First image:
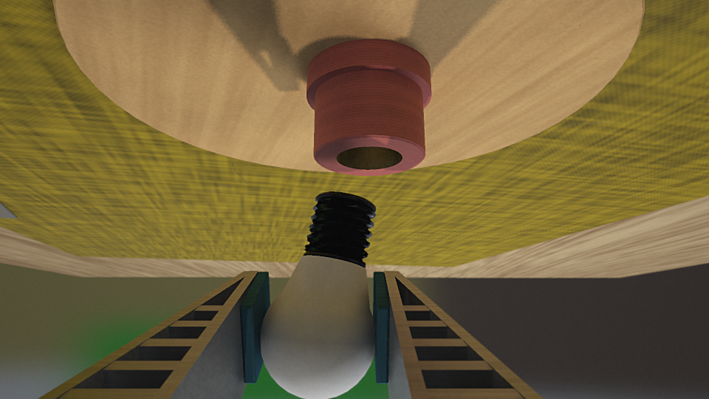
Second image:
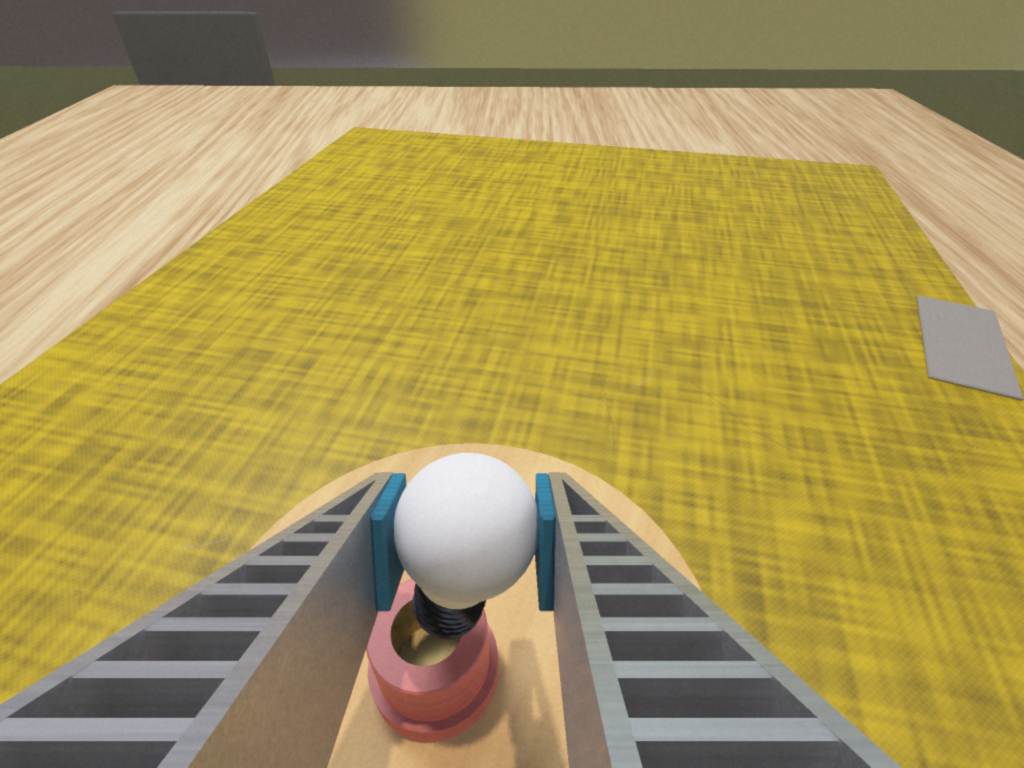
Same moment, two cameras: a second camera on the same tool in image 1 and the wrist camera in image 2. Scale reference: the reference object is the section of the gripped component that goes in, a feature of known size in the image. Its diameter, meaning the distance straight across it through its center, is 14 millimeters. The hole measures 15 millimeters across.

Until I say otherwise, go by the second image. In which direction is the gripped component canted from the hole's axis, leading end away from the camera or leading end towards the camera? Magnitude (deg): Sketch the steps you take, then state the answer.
Leading end at (447, 605)
30 mm back along its center line: (468, 522)
If it were straight, that would be at (433, 513)
The difference has a component of 14.1 px towards the camera
At about 5.2 px/mm, that's 14.1 / 5.2 = 2.7 mm
Its back end leans asin(2.7 / 30) = 5° that way, so its leading end points away from the camera
=> 5° away

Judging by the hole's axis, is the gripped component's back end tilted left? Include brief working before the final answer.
Leading end at (447, 605)
30 mm back along its center line: (468, 522)
If it were straight, that would be at (433, 513)
The difference has a component of 32.0 px right
At about 6.31 px/mm, that's 32.0 / 6.31 = 5.1 mm
Its back end leans asin(5.1 / 30) = 10° that way, so its leading end points left
=> no

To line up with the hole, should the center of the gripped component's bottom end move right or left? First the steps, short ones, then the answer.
Leading end at (447, 605), hole at (426, 628)
Gap along the axis ≈ 10.1 mm
Pushed straight in, it lands at (451, 628)
Its miss has a component of 24.3 px right
Scale that way ≈ 4.92 px/mm
Offset = 24.3 / 4.92 = 4.9 mm
=> left
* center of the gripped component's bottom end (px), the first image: (346, 202)
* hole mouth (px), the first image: (369, 158)
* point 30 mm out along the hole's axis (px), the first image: (370, 293)
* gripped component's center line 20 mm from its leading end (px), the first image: (327, 292)
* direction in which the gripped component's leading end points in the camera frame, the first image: [0.19, -0.94, 0.30]
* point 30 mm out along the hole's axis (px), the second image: (409, 548)
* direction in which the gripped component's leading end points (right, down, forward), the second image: [-0.19, 0.71, 0.68]
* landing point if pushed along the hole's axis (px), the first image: (346, 158)
